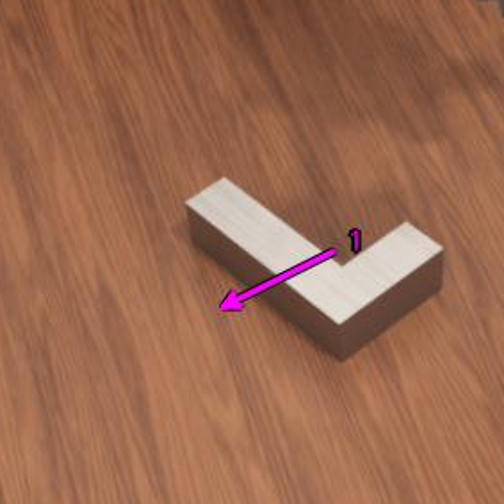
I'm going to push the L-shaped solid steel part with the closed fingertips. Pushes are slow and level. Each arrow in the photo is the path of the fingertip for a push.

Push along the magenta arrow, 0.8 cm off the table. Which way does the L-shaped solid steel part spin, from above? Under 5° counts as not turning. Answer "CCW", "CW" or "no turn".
CCW
